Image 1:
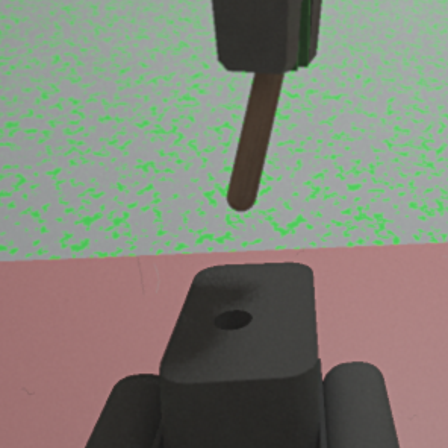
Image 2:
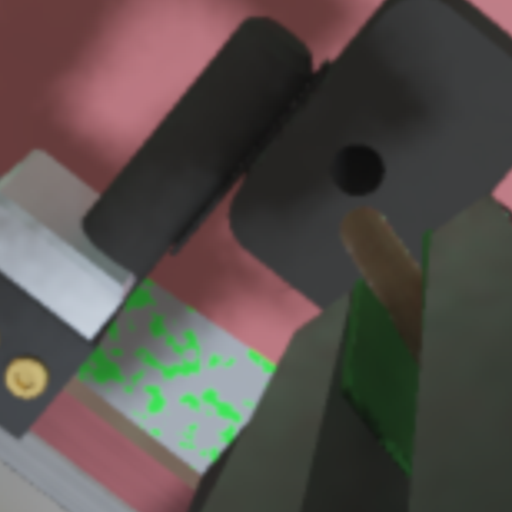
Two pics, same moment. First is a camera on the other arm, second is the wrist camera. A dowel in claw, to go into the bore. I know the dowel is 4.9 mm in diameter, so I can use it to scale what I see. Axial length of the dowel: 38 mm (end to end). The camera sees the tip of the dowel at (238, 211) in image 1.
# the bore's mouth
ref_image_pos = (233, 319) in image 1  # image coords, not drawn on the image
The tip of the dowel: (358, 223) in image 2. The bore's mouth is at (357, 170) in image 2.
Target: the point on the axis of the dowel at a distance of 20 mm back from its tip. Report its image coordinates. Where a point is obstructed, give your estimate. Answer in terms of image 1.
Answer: (265, 90)
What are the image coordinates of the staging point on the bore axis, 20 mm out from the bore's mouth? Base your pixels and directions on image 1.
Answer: (229, 204)
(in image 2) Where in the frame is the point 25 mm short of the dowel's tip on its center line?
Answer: (420, 315)
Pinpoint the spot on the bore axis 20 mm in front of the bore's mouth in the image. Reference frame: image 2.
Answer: (345, 221)
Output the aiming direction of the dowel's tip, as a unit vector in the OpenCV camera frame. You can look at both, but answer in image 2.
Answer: [-0.25, -0.19, 0.95]
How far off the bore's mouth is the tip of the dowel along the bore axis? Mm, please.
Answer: 18.8 mm
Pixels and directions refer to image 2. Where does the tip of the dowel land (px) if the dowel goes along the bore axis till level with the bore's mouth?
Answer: (369, 175)
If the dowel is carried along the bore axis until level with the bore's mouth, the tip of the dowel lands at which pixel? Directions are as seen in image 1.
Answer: (241, 318)
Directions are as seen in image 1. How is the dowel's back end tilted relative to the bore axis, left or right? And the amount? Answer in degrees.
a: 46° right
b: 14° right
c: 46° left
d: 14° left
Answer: b
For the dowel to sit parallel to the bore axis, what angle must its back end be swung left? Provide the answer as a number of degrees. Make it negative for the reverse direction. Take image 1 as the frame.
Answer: 14
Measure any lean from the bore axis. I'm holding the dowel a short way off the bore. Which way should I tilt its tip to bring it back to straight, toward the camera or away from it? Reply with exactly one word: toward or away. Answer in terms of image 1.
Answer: away
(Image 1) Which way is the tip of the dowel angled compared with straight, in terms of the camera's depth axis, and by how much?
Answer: Toward the camera, 7°
